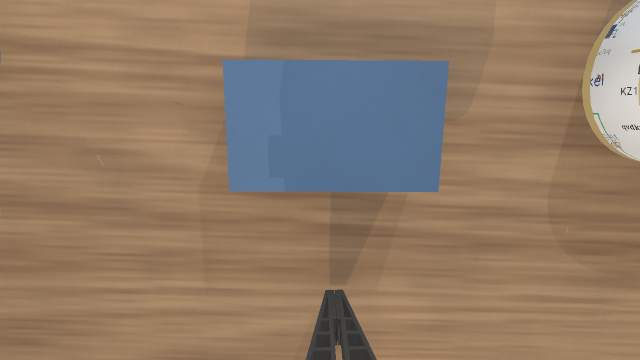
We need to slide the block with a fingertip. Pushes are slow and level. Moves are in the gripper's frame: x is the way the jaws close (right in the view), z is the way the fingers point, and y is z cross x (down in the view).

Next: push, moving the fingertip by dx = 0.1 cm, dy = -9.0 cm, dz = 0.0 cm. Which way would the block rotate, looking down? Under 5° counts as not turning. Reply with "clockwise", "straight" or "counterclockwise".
straight
